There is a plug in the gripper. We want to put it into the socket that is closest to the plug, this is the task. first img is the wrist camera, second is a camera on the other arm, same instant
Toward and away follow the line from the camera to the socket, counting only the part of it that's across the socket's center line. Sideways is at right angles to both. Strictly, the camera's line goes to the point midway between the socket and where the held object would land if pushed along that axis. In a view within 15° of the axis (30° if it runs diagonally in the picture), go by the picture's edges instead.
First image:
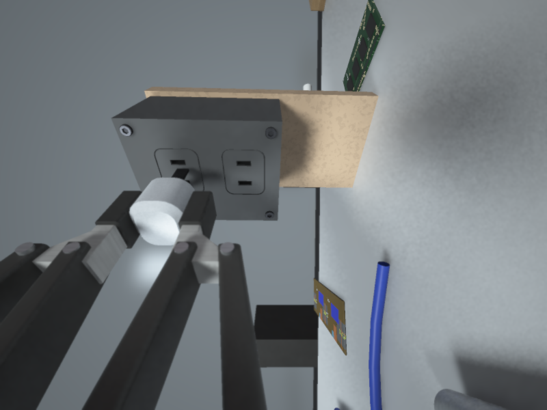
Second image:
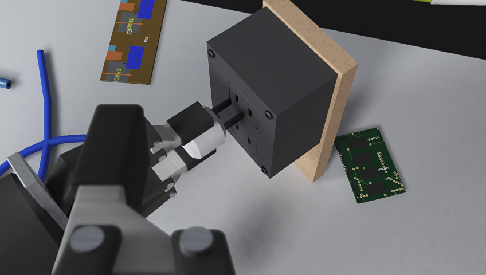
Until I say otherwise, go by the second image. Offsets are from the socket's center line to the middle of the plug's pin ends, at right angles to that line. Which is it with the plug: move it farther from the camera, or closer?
Move it closer to the camera, 4 mm.

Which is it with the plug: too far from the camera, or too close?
Too far from the camera, 4 mm.

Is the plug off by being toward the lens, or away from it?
Away from the lens, 4 mm.

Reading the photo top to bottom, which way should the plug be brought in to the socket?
Toward the bottom

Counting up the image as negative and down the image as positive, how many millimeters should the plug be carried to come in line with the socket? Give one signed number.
+1 mm

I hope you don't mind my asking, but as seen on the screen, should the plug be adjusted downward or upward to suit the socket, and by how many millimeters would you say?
Downward, 1 mm
